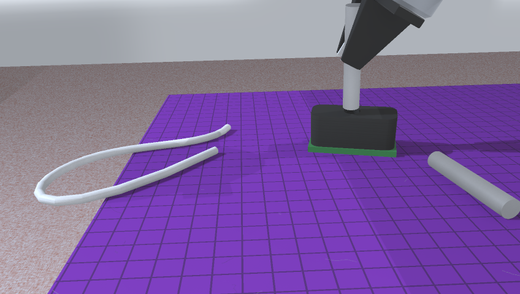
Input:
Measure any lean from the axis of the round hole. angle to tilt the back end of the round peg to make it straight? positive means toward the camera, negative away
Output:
-3°
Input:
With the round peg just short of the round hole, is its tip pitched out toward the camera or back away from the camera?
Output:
Back away from the camera
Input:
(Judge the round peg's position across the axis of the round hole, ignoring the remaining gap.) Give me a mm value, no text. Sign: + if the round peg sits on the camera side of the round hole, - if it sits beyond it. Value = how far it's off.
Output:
4
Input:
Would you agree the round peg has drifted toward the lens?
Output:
Yes
